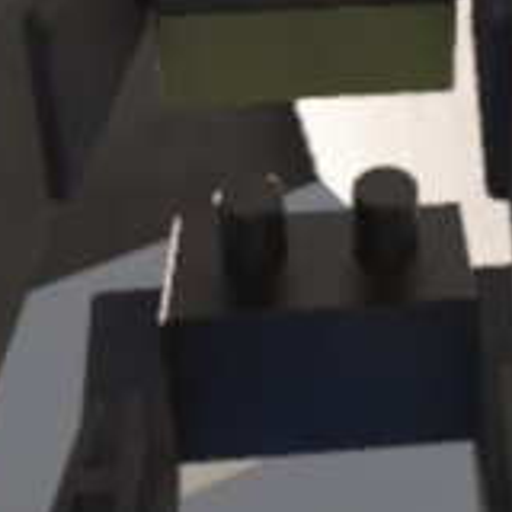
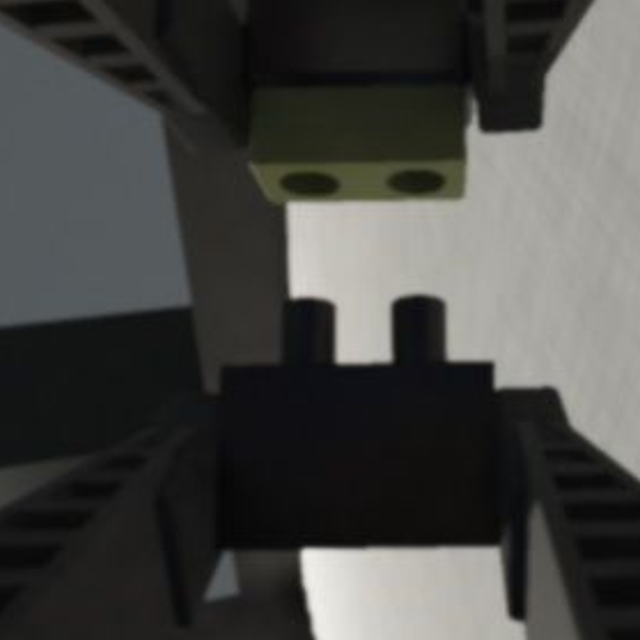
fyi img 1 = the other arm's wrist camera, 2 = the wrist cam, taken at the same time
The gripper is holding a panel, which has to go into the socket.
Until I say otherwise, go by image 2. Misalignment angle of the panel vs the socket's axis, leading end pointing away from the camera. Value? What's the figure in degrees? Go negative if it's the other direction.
0
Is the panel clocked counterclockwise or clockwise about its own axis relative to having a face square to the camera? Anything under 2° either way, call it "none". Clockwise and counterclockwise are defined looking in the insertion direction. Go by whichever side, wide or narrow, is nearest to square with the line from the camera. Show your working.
Across its leading end, its midline runs from (282, 303) to (445, 299)
Square to the camera, that would run from (280, 300) to (445, 302)
So it's rolled about 6° counterclockwise
So: Counterclockwise
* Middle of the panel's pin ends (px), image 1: (317, 188)
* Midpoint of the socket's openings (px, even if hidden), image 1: (311, 60)
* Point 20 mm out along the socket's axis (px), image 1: (316, 193)
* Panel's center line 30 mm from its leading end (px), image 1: (325, 362)
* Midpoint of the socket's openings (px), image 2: (363, 183)
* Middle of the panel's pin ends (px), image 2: (363, 301)
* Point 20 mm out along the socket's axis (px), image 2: (363, 306)
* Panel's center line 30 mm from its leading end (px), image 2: (363, 500)
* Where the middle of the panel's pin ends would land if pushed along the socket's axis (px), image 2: (364, 183)
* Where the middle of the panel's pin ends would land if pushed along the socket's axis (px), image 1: (311, 60)
